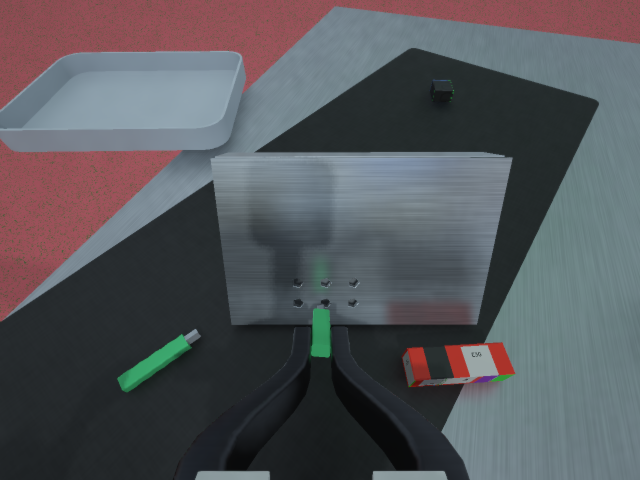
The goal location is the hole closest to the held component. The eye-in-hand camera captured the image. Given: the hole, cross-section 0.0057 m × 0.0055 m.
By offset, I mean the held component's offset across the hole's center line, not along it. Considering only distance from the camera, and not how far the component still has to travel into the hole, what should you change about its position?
Move it closer to the camera
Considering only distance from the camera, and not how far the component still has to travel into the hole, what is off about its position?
It is too far from the camera
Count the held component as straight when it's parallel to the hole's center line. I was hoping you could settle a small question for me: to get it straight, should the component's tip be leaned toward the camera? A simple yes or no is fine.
Yes
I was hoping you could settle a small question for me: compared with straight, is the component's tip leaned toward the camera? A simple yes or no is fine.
No
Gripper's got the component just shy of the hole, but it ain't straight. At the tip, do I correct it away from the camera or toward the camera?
Toward
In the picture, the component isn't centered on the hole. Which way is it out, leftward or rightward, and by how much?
Leftward, 2.4 mm
